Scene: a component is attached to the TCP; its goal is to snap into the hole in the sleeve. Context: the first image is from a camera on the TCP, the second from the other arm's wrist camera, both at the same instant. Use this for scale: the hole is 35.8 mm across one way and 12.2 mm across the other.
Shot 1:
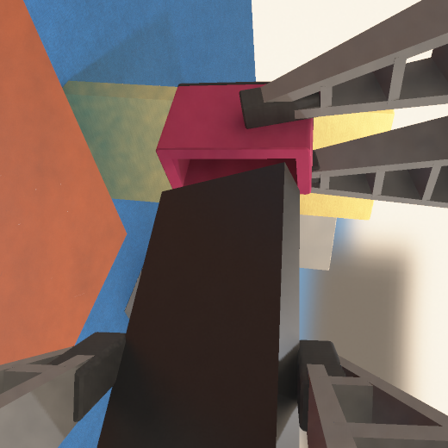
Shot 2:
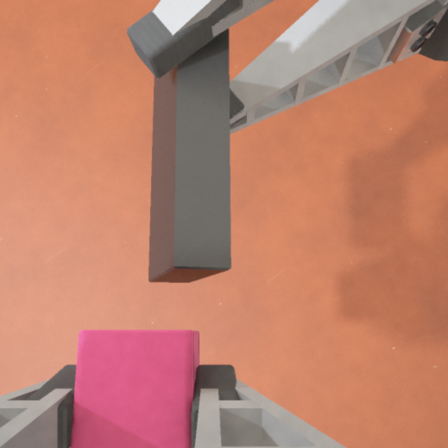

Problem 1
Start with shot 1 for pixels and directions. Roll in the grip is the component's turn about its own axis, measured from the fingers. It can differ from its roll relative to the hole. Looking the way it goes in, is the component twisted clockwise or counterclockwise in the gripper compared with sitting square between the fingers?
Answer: It's twisted counterclockwise in the gripper.

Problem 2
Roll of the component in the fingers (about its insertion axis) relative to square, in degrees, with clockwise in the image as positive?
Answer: -22°

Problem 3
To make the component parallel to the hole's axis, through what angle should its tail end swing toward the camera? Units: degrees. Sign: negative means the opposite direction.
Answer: -1

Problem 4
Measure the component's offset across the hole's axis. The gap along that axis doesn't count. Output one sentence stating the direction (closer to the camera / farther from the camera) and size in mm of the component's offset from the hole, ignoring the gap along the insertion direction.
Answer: The component is 6.8 mm closer to the camera.

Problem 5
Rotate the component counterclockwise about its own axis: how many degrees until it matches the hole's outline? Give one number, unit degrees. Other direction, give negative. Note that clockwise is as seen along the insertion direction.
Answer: -16

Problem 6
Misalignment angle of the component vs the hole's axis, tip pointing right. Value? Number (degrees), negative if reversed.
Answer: -2

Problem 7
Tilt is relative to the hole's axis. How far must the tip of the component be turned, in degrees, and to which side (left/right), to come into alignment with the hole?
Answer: 2 degrees, right

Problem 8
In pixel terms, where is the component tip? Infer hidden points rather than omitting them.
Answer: (230, 189)

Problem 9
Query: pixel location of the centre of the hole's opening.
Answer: (236, 173)

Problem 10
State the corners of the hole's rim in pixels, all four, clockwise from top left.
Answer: (171, 158), (295, 158), (297, 186), (182, 186)

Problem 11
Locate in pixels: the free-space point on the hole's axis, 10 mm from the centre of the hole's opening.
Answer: (231, 200)

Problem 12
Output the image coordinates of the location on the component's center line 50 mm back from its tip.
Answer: (204, 389)

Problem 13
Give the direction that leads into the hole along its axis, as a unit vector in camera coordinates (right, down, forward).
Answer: [0.08, -0.81, 0.58]

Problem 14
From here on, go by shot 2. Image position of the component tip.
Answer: (183, 277)

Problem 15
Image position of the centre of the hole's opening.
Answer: (152, 330)

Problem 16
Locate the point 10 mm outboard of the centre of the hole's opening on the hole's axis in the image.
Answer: (153, 286)

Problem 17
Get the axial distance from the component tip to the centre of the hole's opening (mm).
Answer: 11.9 mm

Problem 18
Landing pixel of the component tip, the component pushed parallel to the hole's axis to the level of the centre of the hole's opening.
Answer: (182, 330)

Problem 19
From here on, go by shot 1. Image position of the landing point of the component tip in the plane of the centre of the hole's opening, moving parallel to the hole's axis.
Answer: (236, 157)

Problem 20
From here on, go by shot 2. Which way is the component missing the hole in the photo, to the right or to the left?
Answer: It's missing it to the right.

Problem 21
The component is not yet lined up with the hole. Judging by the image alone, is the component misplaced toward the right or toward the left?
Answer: Toward the right
